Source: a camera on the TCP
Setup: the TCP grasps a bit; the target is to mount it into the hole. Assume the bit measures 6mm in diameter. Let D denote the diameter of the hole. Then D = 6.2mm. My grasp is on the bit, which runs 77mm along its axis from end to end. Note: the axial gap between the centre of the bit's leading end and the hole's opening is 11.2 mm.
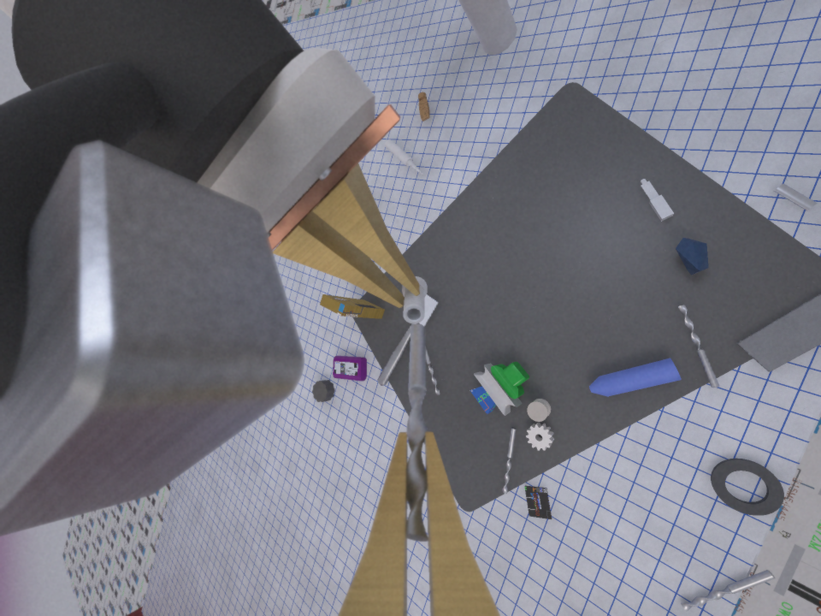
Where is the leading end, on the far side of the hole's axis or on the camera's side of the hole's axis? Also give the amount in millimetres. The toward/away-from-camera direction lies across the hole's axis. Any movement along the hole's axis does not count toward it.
Camera's side, 0.7 mm
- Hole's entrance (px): (413, 314)
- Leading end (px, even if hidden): (418, 328)
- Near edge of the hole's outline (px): (414, 309)
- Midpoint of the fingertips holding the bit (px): (416, 439)
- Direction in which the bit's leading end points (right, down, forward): [0.02, -0.54, 0.84]
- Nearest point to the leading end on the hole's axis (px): (413, 330)
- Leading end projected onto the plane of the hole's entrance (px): (418, 313)
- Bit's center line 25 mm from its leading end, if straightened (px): (417, 371)
